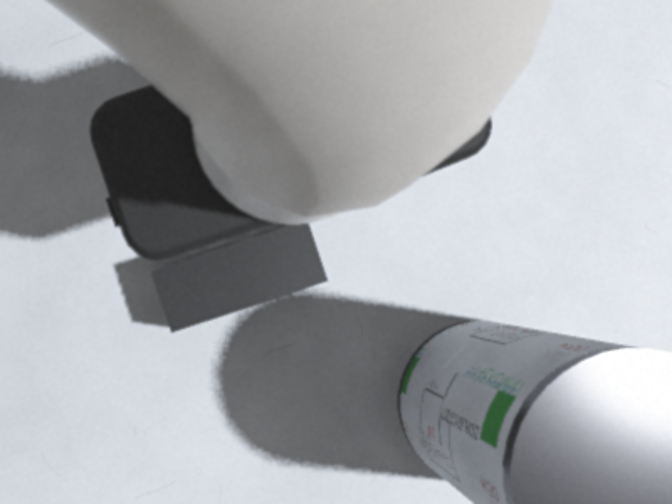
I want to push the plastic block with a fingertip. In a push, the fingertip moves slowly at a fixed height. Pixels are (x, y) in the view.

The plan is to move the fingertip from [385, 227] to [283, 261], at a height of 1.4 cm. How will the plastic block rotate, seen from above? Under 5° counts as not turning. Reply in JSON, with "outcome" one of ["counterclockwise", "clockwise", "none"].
{"outcome": "none"}

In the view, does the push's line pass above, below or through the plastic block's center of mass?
Through it

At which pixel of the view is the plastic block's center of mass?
[237, 276]
